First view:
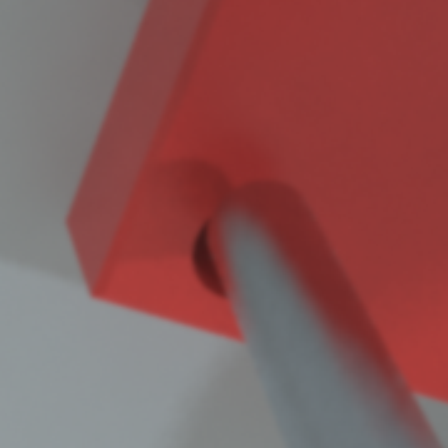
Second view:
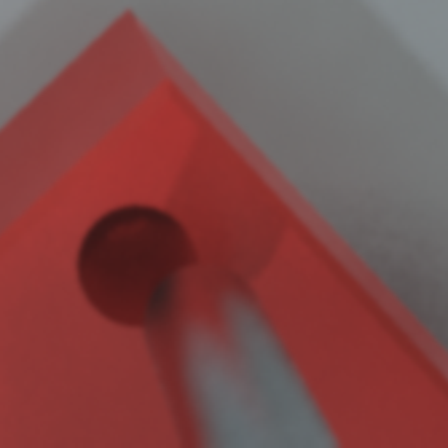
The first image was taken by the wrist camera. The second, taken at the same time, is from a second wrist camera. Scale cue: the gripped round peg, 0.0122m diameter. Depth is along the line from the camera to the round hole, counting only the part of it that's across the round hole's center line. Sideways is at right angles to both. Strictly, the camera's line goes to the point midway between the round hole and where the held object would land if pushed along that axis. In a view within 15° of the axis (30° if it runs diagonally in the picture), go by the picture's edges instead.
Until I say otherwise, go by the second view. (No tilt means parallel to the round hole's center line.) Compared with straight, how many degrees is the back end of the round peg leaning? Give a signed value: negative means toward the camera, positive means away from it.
-3°
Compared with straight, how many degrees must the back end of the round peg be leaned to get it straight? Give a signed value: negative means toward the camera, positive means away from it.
+3°
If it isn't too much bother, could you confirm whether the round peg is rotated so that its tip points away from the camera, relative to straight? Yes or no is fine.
Yes
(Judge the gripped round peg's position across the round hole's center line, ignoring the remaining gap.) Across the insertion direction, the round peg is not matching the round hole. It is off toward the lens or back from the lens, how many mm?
Back from the lens, 4.4 mm.
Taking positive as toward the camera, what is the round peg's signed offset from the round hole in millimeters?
-4.4 mm
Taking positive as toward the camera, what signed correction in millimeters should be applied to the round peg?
+4.4 mm
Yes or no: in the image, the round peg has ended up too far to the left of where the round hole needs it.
No
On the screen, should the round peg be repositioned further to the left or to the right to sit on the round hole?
It should be repositioned further to the left.
